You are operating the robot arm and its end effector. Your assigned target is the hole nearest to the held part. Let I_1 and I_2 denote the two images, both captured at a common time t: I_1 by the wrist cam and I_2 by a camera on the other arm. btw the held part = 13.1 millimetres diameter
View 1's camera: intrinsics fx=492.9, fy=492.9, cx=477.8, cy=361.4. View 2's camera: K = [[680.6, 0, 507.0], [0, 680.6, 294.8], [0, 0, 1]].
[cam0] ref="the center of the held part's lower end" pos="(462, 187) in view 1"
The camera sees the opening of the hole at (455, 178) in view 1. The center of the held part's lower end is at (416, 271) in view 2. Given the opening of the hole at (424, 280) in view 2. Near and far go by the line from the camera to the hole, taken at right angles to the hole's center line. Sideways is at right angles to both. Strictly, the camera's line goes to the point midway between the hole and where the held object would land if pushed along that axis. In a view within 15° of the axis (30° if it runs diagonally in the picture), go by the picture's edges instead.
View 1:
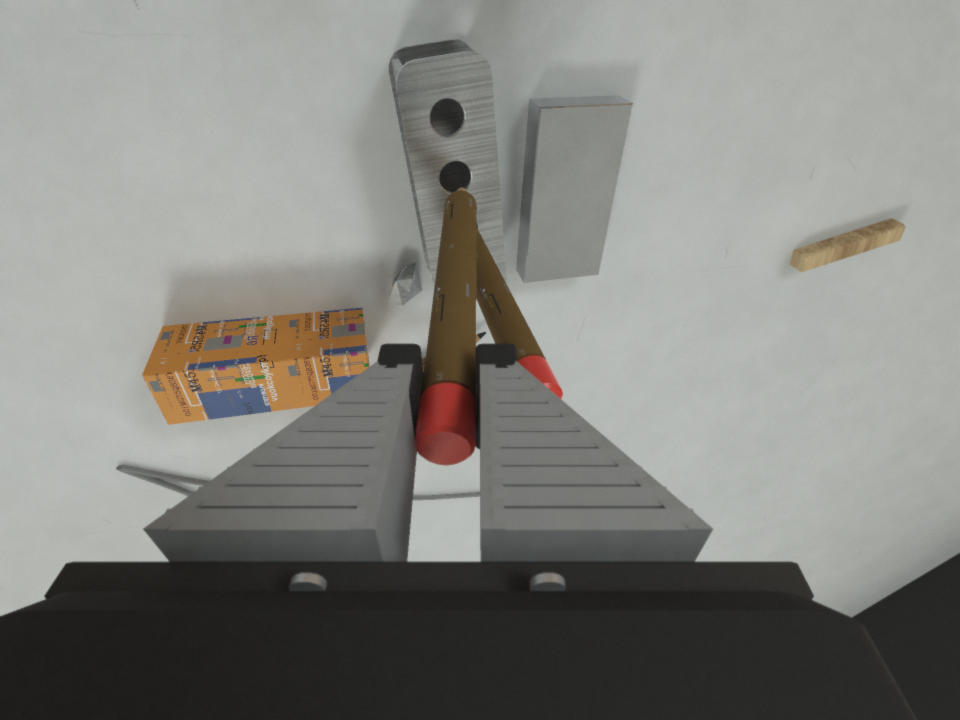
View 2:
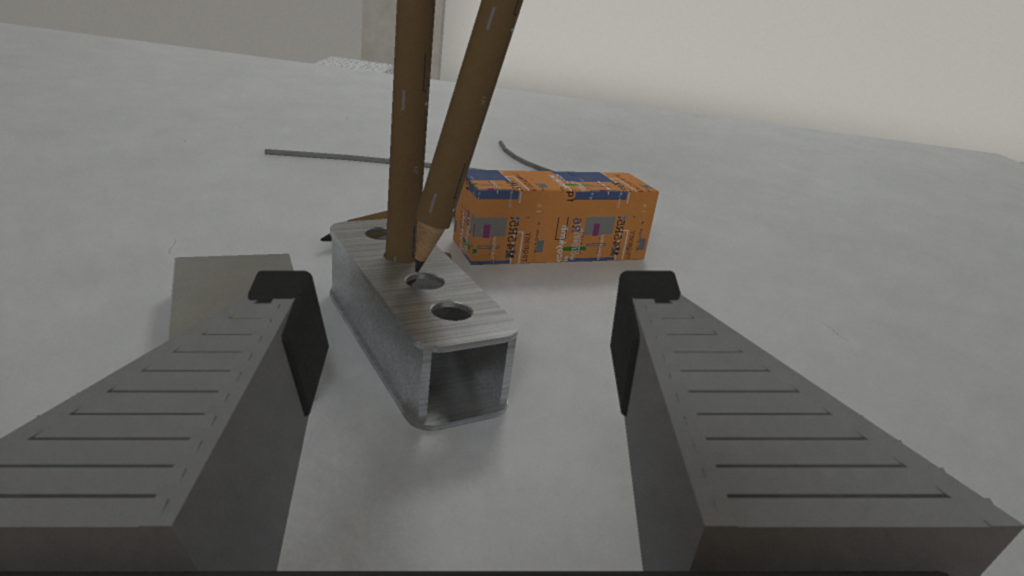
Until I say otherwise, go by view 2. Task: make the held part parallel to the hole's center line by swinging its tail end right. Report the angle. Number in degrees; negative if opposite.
-13
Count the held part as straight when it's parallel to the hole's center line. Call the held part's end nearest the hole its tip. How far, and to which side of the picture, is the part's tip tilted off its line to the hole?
13° to the left
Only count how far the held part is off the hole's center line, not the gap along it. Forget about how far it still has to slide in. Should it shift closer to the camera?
Yes
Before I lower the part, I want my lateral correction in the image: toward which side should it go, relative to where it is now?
The right.
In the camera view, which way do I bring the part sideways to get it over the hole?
To the right
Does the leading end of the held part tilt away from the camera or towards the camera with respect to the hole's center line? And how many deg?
Towards, 4°
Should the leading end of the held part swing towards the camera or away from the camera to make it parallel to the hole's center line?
Away
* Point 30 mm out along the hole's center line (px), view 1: (470, 205)
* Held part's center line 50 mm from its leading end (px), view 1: (458, 239)
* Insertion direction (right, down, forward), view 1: [-0.23, -0.63, 0.74]
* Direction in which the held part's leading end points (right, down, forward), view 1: [0.00, -0.65, 0.76]
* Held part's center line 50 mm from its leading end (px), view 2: (457, 144)
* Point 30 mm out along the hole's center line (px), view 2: (430, 204)
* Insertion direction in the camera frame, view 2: [-0.12, 0.90, 0.43]
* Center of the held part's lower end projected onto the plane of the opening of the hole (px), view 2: (416, 277)
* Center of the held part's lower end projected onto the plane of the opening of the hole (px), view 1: (461, 185)
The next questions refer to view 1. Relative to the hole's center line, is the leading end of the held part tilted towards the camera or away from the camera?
Away
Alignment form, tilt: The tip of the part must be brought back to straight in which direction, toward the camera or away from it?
The tip must be brought back 6° toward the camera.
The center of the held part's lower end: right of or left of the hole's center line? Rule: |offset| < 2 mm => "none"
none
